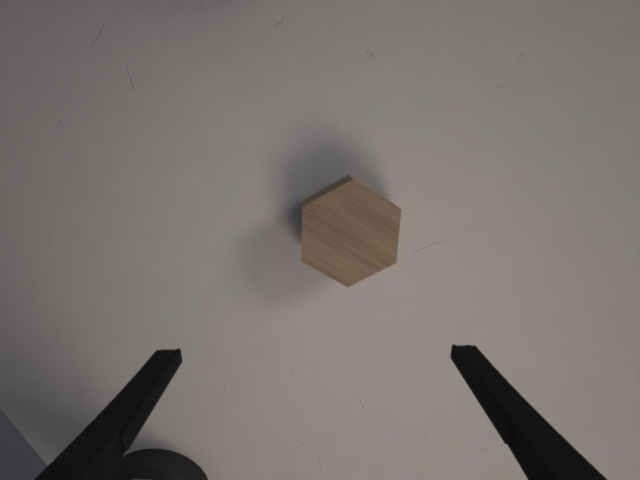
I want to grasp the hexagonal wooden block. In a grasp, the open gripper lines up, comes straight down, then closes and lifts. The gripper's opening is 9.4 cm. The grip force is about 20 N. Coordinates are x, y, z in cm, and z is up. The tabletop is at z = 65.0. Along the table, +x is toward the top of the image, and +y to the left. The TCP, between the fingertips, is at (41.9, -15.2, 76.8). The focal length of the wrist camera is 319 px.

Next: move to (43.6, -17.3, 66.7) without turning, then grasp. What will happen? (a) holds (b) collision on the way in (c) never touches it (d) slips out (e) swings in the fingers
a

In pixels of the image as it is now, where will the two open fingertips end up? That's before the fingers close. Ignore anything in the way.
(275, 231) and (422, 230)

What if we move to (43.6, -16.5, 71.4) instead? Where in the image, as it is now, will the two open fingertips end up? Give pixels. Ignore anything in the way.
(247, 256) and (436, 254)

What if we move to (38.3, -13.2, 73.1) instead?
(179, 370) and (369, 368)

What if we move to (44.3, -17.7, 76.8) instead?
(248, 291) and (533, 288)
